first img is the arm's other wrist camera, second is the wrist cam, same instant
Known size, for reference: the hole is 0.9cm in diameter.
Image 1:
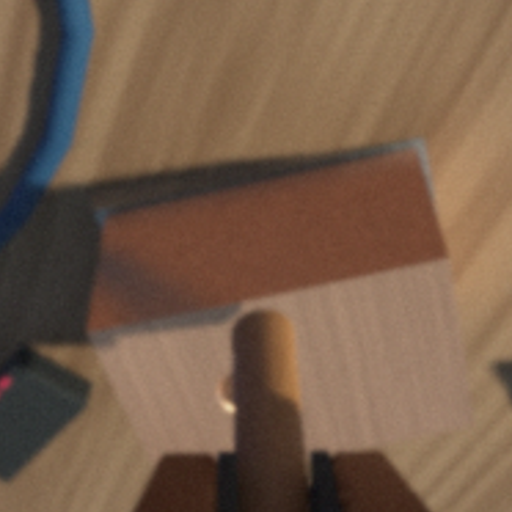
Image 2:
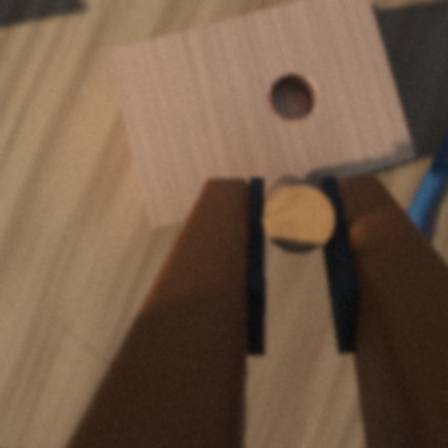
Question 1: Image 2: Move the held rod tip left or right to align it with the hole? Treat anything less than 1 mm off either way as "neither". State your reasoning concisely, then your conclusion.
Tip at [288, 197], hole at [293, 97]
Gap along the axis ≈ 7.2 mm
Pushed straight in, it lands at [286, 195]
Its miss has a component of 7.4 px left
Scale that way ≈ 5.32 px/mm
Offset = 7.4 / 5.32 = 1.4 mm
=> right

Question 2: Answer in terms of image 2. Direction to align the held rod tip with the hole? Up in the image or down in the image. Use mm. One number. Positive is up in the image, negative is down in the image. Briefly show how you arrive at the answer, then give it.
Tip at [288, 197], hole at [293, 97]
Gap along the axis ≈ 7.2 mm
Pushed straight in, it lands at [286, 195]
Its miss has a component of 98.4 px down in the image
Scale that way ≈ 5.28 px/mm
Offset = 98.4 / 5.28 = 18.6 mm
=> 18.6
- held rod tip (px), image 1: [262, 332]
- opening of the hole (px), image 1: [249, 391]
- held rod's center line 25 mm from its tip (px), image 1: [271, 481]
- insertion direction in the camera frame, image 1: [0.02, -0.56, 0.83]
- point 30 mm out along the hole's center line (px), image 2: [302, 81]
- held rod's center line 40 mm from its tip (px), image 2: [296, 214]
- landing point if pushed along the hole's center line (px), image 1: [261, 297]

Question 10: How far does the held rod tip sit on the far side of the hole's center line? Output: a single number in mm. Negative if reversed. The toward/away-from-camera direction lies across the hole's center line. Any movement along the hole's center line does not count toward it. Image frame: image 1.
-18.6

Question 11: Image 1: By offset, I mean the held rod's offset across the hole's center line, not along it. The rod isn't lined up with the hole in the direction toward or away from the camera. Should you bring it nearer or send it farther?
Farther
